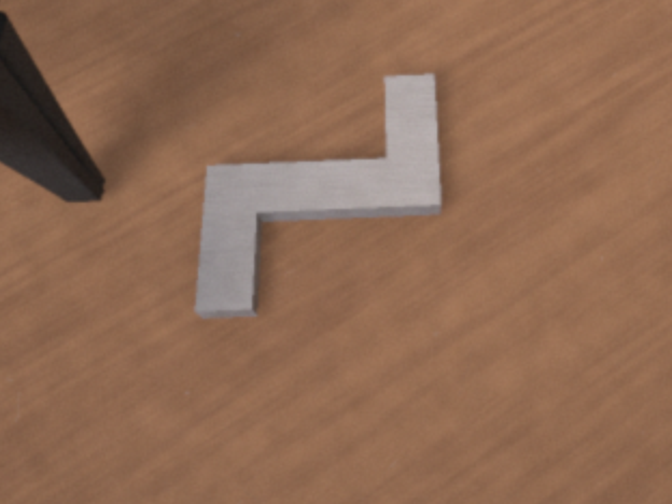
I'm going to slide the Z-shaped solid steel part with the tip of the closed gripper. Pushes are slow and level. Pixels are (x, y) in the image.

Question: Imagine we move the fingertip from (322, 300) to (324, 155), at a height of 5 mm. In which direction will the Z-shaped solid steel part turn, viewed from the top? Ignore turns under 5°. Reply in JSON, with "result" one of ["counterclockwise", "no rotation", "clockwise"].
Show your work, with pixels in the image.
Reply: In the image, it goes mostly up.
The center of mass is at (324, 190).
The push's line passes through the center of mass.
Pushing up, through the center of mass, slides it with almost no turn.
Answer: {"result": "no rotation"}
